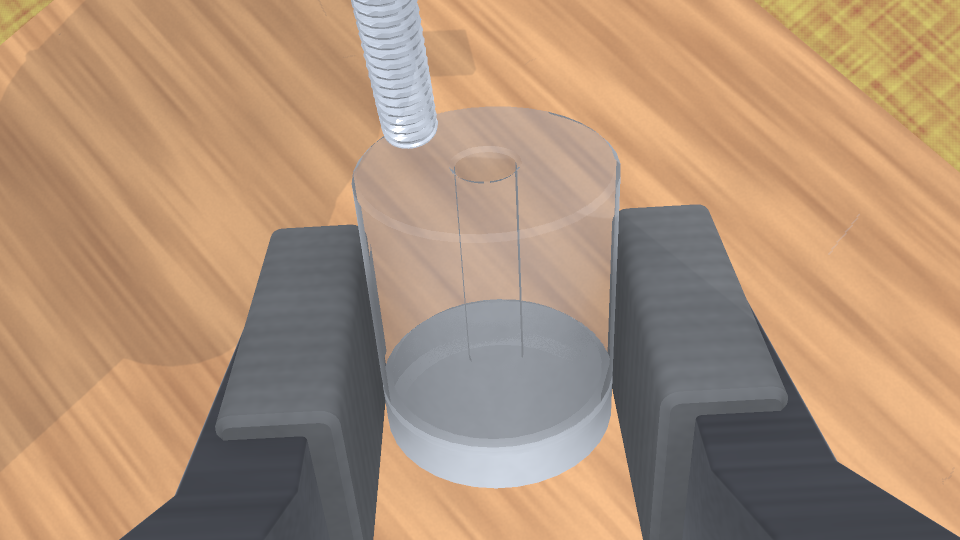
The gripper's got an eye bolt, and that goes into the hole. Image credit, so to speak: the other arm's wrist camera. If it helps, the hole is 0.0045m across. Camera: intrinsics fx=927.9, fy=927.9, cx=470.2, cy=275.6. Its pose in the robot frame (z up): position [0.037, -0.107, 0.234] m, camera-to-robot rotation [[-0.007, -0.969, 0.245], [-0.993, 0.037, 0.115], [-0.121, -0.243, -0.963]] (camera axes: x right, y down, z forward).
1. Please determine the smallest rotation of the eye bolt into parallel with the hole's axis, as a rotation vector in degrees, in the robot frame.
[1, 20, 0]

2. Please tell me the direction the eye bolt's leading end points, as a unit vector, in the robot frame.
[-0.34, 0.03, -0.94]

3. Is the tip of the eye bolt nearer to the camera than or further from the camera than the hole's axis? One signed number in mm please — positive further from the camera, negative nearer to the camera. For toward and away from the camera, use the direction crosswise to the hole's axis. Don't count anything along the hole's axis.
1.4

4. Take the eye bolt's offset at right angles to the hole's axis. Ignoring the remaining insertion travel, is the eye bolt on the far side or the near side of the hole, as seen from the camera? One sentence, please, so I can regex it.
It is on the far side.

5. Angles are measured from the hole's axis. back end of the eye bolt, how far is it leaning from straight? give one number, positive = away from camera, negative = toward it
-20°

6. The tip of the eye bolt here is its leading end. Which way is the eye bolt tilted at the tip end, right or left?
Right

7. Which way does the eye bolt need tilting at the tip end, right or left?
Left

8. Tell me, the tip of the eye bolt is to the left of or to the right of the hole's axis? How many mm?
5.0 mm left

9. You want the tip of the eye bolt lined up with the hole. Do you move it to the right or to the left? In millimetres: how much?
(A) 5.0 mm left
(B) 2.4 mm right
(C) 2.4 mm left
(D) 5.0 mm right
D

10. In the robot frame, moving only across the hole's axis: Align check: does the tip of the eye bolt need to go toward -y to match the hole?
yes

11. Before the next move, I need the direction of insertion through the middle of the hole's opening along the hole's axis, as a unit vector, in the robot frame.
[-0.64, 0.04, -0.77]

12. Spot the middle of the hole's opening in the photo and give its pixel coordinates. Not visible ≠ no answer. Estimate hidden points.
(485, 163)

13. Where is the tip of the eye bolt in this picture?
(410, 129)

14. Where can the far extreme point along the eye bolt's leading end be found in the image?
(409, 109)

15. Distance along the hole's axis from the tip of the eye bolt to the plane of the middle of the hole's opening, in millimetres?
2.4 mm

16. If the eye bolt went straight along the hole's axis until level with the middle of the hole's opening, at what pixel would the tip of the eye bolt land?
(413, 159)
